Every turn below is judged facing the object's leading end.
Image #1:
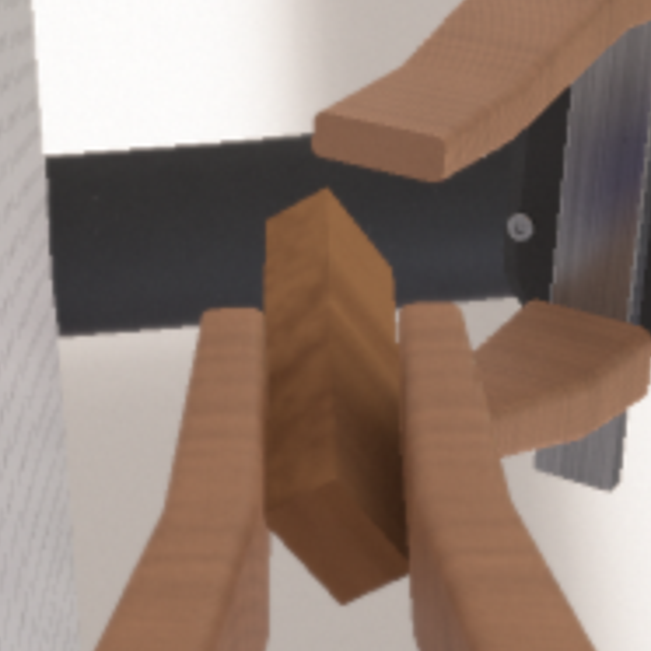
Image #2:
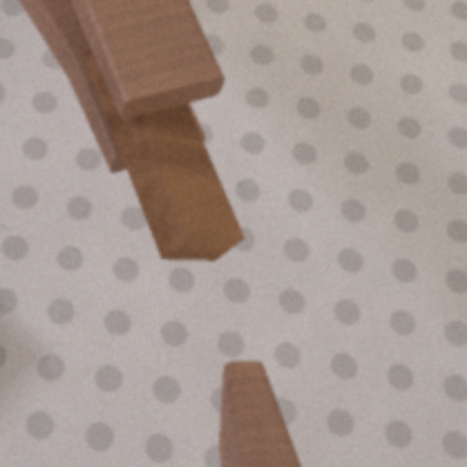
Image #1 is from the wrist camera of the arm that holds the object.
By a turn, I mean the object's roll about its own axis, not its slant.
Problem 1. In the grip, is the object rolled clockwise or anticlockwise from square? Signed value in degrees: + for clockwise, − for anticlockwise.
31.8
